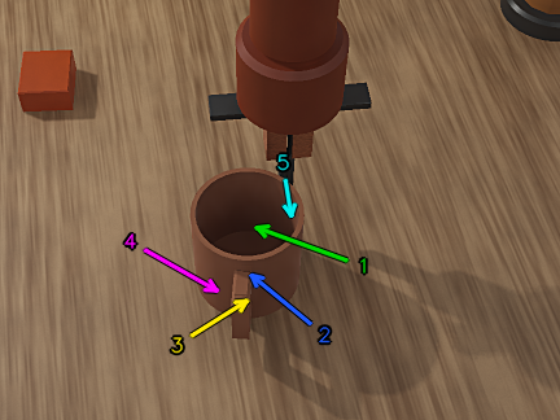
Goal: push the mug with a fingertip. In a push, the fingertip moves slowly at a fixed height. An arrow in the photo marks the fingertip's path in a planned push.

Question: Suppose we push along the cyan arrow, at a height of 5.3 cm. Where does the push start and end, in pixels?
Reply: From (285, 180) to (291, 215)

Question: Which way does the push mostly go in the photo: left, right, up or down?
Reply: down

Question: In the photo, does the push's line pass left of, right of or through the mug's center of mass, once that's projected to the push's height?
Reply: Right of it

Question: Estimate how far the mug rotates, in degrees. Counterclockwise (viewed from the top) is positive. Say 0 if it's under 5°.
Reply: -16
